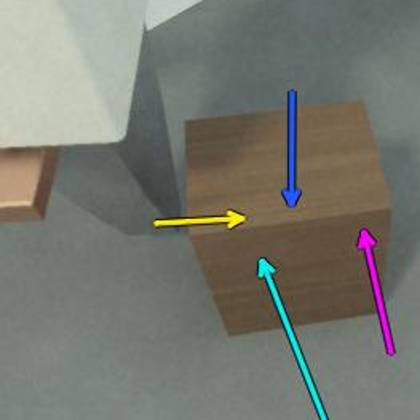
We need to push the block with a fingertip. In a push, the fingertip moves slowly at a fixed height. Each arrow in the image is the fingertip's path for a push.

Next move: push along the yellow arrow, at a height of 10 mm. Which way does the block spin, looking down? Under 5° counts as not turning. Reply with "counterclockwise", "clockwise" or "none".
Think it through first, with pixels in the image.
The push goes from (155, 223) to (242, 218).
In the image, it goes mostly right.
The center of mass is at (291, 226). Projected to the push's height, it's at (296, 259).
The push's line passes above the center of mass.
Pushing right, above the center of mass, turns it clockwise.
Answer: clockwise
